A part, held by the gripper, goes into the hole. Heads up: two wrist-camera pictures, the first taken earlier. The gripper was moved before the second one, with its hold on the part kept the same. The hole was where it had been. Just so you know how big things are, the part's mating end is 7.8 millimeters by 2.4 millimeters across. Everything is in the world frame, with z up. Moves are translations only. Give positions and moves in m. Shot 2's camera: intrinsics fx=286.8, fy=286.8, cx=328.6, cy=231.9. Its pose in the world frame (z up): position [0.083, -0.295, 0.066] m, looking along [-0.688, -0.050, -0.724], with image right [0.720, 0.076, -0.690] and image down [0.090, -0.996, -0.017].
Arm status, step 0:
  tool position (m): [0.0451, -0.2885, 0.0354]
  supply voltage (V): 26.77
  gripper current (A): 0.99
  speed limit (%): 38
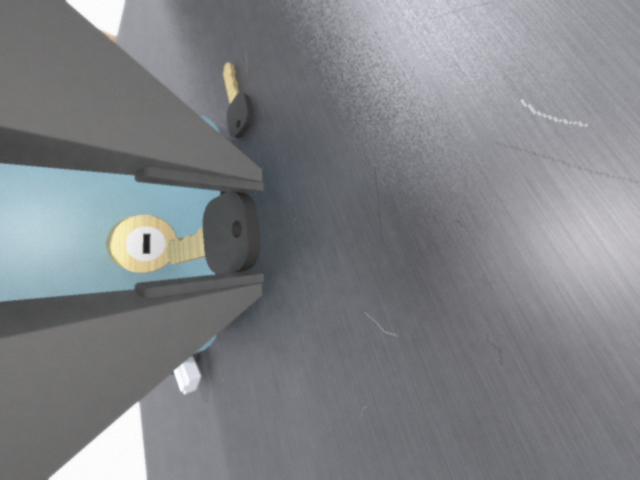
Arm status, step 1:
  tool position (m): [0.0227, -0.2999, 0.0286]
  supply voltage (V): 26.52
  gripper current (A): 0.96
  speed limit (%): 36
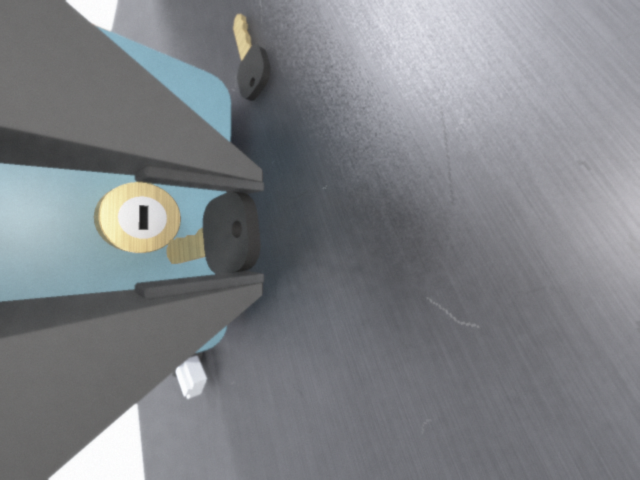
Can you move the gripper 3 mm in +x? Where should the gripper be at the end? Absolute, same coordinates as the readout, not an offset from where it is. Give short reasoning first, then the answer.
Now at [0.0227, -0.2999, 0.0286]
Move by [0.0030, 0.0000, 0.0000]
x: 0.0227 + 0.0030 = 0.0257
y: -0.2999 + 0.0000 = -0.2999
z: 0.0286 + 0.0000 = 0.0286
Answer: [0.0257, -0.2999, 0.0286]
